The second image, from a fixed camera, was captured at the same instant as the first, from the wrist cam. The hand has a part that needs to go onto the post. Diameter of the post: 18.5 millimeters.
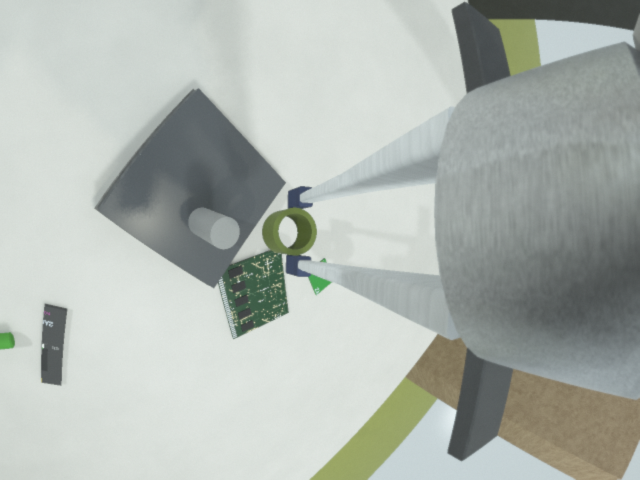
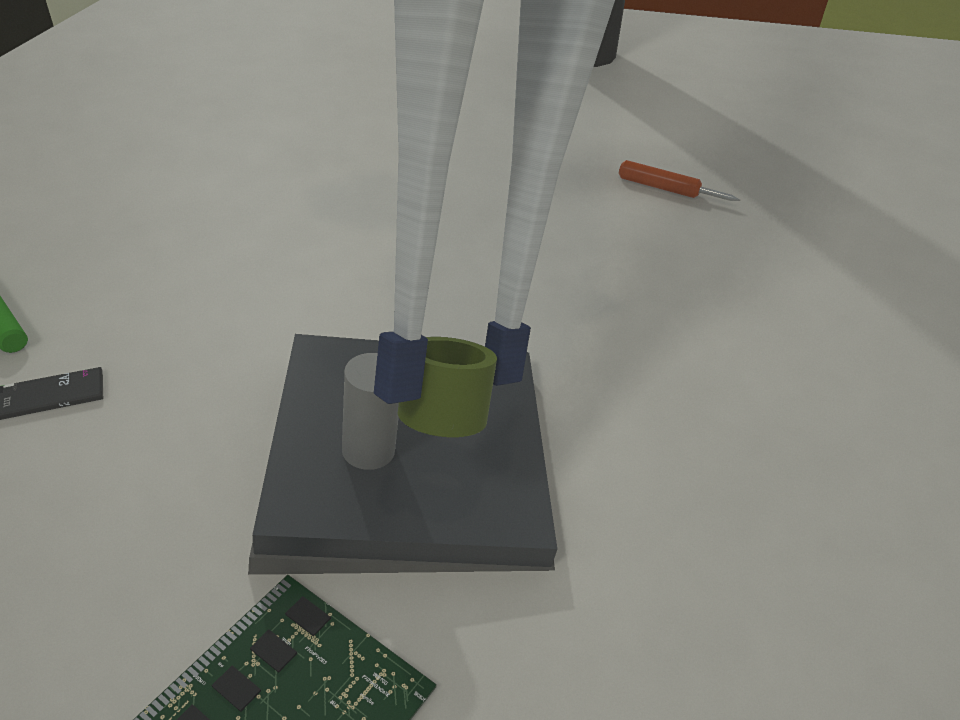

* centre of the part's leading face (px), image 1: [282, 232]
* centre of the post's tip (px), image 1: [225, 233]
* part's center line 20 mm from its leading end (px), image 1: [295, 231]
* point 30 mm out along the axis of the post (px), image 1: [252, 246]
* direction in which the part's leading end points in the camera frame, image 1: [-0.47, -0.01, 0.89]
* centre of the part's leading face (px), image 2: [442, 417]
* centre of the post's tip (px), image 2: [374, 371]
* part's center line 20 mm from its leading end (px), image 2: [451, 352]
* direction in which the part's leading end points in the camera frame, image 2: [-0.14, 0.93, 0.33]
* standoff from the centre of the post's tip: 9 mm
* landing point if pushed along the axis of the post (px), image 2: [439, 437]
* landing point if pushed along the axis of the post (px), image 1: [274, 229]
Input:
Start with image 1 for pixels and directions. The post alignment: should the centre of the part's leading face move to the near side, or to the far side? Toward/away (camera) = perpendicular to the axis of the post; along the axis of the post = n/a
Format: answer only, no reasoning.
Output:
near side
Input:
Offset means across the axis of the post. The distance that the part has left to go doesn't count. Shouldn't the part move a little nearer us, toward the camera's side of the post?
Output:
Yes
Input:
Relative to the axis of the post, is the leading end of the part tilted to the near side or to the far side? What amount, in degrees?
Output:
far side, 20.1°
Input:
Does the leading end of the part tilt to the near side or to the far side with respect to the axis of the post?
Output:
far side
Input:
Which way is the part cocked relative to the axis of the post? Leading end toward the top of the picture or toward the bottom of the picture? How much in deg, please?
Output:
down, 6.6°
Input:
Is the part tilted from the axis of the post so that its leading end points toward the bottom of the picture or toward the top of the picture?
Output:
down
